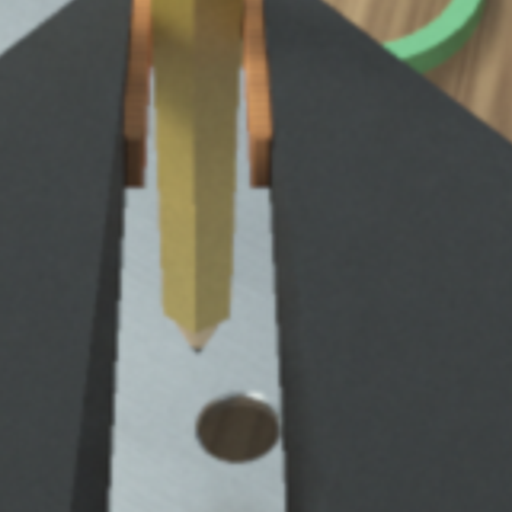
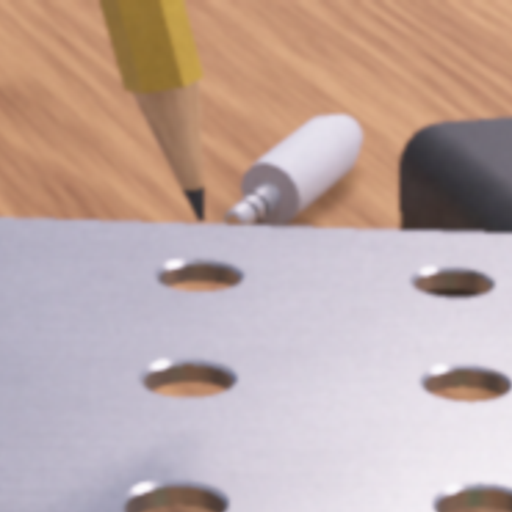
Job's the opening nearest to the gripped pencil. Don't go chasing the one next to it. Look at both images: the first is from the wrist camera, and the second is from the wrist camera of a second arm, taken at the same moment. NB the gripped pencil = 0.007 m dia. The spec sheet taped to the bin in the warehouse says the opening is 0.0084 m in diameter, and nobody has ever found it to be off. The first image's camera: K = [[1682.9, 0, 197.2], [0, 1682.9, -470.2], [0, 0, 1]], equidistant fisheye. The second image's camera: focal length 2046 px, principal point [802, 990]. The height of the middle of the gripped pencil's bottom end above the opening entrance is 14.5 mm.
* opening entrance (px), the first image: [239, 426]
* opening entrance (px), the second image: [188, 378]
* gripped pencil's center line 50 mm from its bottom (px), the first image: [197, 79]
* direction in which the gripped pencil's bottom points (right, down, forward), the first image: [0.00, 0.78, 0.62]
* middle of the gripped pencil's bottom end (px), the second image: [201, 220]
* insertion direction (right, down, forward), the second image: [-0.10, 0.77, 0.63]
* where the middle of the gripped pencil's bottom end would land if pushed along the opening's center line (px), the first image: [210, 426]
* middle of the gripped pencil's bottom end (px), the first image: [197, 350]
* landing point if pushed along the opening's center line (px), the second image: [215, 371]

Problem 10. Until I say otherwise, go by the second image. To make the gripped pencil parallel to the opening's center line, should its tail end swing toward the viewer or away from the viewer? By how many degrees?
toward, 6.4°

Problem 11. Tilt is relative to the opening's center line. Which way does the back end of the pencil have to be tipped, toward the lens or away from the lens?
Toward the lens
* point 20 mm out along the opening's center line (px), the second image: [167, 164]
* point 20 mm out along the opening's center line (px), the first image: [223, 318]
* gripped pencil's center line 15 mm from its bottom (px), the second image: [153, 45]
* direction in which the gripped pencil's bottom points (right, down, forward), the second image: [0.11, 0.80, 0.58]

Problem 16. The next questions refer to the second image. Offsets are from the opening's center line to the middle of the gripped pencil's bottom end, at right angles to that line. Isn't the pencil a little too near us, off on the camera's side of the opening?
No

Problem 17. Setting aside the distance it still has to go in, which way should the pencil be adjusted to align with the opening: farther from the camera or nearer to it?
Nearer

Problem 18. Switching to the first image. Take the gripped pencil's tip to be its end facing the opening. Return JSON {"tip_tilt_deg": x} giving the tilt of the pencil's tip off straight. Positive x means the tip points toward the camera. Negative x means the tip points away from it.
{"tip_tilt_deg": -11.7}

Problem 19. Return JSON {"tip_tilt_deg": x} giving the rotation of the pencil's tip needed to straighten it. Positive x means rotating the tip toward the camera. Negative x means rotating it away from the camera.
{"tip_tilt_deg": 11.7}
